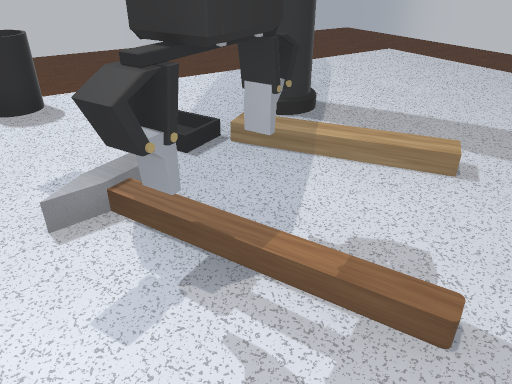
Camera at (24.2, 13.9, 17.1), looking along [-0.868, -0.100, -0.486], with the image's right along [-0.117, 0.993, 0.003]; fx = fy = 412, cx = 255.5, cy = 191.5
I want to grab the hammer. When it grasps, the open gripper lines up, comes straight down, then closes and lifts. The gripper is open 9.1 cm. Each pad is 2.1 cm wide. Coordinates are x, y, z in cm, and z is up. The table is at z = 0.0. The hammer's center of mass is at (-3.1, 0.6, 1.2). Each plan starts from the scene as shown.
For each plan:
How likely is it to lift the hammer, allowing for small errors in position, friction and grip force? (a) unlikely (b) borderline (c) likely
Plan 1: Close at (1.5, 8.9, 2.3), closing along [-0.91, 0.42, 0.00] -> a
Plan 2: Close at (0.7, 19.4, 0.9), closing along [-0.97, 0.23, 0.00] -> a
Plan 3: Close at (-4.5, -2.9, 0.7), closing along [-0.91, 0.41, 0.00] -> a
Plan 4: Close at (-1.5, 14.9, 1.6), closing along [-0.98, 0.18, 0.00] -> a
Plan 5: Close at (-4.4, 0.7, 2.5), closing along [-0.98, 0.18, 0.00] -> a
